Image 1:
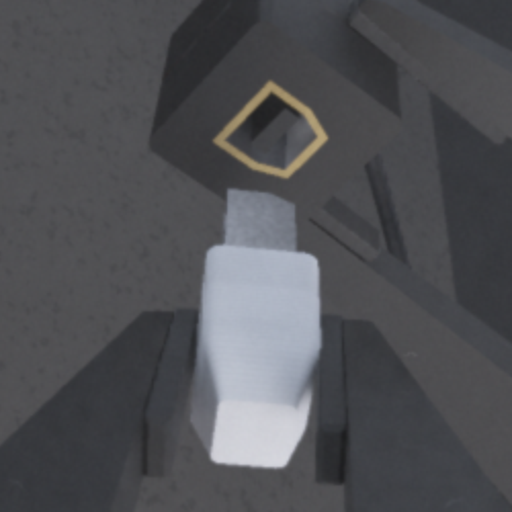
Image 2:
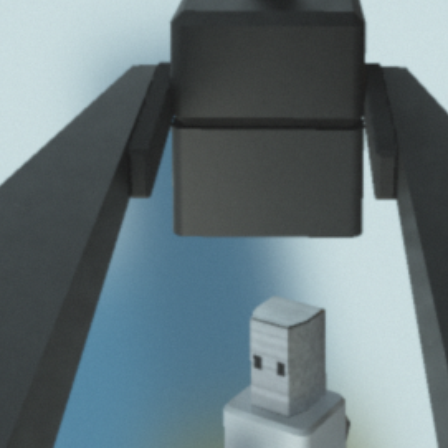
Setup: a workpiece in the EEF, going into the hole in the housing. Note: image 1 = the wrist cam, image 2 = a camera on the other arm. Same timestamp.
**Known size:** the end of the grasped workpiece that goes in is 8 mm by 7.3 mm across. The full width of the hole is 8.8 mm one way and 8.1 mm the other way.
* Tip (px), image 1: (257, 220)
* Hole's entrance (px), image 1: (274, 134)
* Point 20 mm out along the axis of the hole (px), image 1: (267, 238)
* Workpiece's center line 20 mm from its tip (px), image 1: (255, 350)
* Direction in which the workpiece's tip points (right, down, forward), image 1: [-0.02, -0.60, 0.80]
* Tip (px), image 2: (284, 311)
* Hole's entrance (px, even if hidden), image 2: (269, 201)
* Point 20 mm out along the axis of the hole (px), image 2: (269, 348)
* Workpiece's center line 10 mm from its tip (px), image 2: (285, 385)
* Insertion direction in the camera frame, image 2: [0.00, -0.98, -0.17]
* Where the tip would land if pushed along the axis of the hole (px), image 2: (284, 200)
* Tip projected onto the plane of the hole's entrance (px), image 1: (263, 144)
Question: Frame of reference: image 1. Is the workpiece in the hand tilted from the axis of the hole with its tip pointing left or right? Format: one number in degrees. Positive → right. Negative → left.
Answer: -2
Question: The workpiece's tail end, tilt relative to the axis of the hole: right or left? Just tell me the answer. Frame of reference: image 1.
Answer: Right
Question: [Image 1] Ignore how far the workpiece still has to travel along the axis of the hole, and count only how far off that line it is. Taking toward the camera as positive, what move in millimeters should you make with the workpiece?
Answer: 1.4 mm
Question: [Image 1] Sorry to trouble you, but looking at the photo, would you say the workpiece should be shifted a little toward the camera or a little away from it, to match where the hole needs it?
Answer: toward
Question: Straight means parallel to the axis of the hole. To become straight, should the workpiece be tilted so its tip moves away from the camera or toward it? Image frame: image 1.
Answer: It should be tilted so its tip moves away from the camera.
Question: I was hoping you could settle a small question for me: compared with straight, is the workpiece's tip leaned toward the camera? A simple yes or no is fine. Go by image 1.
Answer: Yes
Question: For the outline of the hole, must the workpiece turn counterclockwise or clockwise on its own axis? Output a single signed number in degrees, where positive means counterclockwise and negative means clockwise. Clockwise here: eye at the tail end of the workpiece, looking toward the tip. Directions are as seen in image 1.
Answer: -32
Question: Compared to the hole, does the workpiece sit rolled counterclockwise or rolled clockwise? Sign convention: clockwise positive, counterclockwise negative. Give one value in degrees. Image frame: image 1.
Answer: -32
